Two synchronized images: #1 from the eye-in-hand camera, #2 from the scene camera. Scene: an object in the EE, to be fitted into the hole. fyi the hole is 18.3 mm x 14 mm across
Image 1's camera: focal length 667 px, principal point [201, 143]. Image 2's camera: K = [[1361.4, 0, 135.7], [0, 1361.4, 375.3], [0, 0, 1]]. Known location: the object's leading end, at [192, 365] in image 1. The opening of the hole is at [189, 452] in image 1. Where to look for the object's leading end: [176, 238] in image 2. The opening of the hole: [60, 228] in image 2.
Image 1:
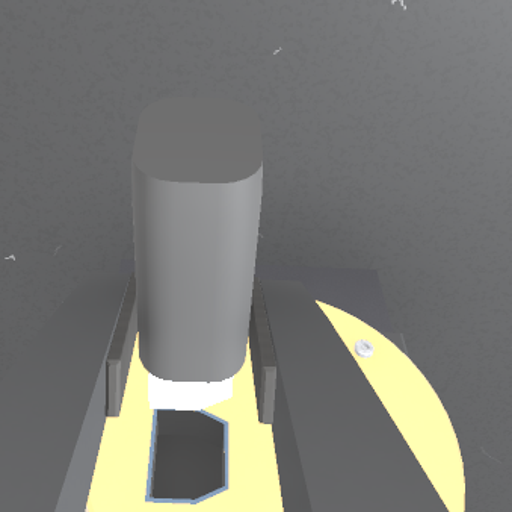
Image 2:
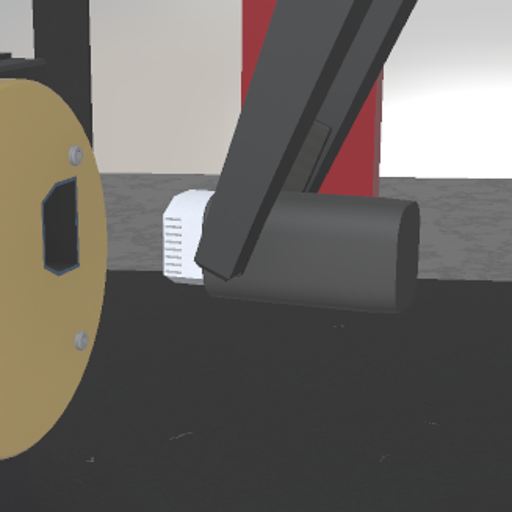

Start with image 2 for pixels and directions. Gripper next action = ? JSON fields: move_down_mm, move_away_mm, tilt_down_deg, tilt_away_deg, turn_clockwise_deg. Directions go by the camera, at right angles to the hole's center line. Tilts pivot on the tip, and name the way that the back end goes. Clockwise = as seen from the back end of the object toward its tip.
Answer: {"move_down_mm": 0.0, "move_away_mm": 0.0, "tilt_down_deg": 0, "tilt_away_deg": 0, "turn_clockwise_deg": 0}
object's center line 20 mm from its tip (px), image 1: [194, 283]
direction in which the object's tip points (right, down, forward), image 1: [-0.03, 0.83, 0.56]
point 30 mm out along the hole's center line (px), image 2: [190, 239]
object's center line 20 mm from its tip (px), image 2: [269, 245]
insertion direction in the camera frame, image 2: [-0.90, -0.12, 0.42]
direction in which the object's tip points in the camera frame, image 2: [-0.90, -0.12, 0.41]
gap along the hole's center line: 27 mm
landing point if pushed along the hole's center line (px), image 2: [60, 228]
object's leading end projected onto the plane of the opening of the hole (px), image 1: [189, 452]
